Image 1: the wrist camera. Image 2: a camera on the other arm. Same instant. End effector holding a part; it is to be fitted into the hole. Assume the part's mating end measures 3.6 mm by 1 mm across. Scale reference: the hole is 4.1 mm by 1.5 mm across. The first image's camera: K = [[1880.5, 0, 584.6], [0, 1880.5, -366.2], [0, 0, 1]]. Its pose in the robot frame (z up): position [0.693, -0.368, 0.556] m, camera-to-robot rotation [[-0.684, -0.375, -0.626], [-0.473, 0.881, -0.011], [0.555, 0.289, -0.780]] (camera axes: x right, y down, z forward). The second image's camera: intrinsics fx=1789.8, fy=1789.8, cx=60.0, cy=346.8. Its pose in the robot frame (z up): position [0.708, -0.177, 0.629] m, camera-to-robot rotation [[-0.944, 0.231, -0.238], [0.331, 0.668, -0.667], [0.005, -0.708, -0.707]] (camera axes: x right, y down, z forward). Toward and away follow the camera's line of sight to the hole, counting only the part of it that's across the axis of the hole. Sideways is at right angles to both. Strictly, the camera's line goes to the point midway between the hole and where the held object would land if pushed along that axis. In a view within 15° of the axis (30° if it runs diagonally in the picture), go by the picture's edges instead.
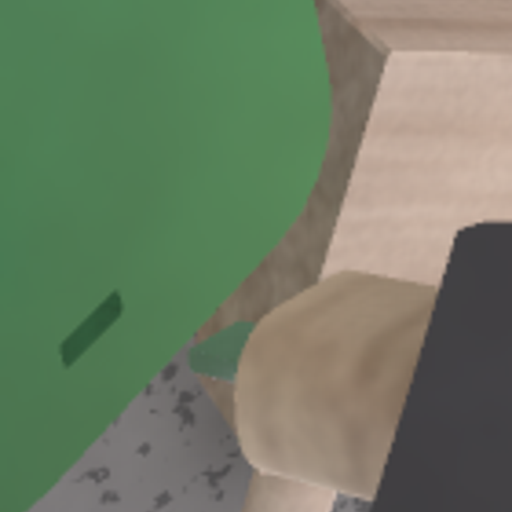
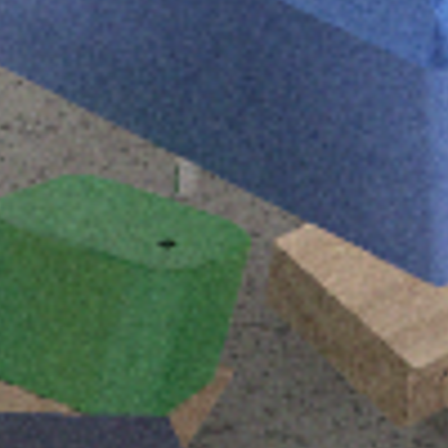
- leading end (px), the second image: [184, 193]
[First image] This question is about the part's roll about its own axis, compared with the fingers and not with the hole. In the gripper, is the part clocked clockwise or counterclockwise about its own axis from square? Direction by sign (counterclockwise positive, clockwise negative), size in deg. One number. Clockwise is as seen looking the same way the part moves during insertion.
-20
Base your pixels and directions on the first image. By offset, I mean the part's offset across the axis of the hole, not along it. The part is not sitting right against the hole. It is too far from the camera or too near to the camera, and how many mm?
Too far from the camera, by 0.9 mm.
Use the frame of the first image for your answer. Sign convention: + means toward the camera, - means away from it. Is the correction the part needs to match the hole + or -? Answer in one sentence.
The correction is +.
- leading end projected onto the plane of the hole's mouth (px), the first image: [113, 306]
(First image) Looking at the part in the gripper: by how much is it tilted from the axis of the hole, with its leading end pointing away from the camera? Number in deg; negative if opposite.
7
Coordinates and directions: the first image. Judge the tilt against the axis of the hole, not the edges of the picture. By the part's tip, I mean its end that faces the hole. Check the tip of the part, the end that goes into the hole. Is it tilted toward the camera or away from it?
Away from it
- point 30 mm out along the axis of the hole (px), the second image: [228, 5]
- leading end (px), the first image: [214, 345]
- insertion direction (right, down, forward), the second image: [-0.22, 0.91, 0.35]
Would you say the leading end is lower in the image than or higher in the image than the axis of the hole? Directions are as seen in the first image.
higher
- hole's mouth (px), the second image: [167, 243]
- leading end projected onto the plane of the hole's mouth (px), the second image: [171, 241]
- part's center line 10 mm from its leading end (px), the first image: [382, 384]
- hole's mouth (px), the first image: [91, 328]
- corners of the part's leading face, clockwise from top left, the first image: [186, 349], [239, 319], [241, 340], [188, 372]
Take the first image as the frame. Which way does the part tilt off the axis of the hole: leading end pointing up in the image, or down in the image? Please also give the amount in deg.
down, 6°
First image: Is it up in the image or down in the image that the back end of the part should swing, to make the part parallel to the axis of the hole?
down
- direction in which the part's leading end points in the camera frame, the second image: [-0.09, 0.96, 0.28]
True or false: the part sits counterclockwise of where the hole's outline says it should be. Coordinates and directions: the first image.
False.
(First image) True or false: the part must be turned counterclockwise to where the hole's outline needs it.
True
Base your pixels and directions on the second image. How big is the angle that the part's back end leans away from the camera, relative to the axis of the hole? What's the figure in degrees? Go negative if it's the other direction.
3
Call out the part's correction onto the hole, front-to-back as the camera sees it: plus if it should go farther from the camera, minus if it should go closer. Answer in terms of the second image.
-1.5 mm
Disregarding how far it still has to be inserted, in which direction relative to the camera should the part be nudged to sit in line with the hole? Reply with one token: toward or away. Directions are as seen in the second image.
toward
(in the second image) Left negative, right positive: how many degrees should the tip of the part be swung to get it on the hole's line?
-8°
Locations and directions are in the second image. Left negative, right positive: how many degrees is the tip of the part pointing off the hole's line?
8°
